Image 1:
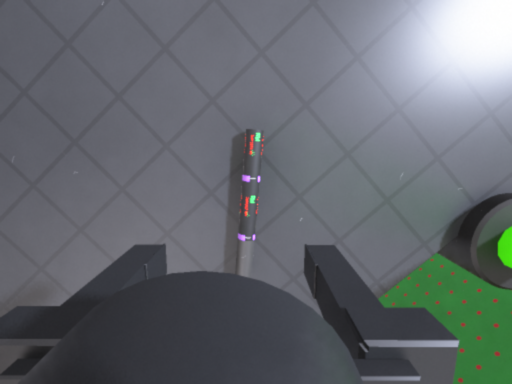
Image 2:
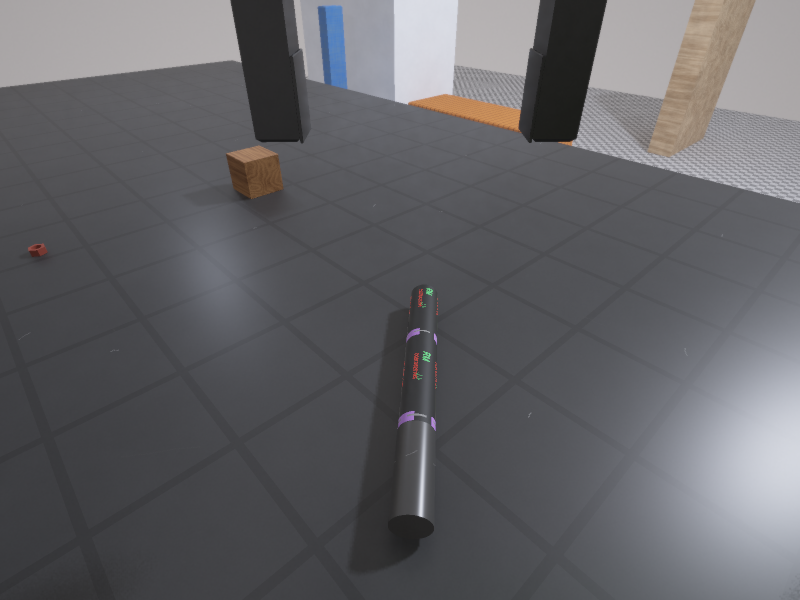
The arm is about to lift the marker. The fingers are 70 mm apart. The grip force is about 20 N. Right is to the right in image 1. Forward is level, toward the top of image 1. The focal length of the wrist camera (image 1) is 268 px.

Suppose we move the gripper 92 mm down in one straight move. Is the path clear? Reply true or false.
true
